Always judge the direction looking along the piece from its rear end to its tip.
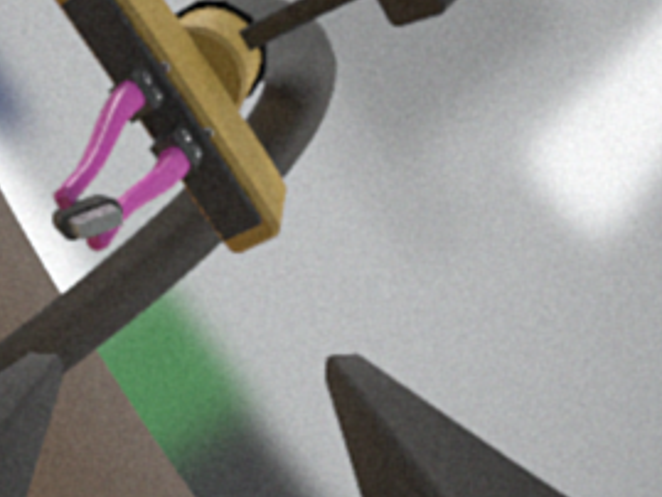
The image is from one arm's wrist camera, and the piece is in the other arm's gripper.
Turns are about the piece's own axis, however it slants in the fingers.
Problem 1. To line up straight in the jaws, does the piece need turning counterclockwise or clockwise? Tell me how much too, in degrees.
Clockwise, 18 degrees
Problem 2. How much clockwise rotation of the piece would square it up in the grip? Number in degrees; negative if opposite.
18
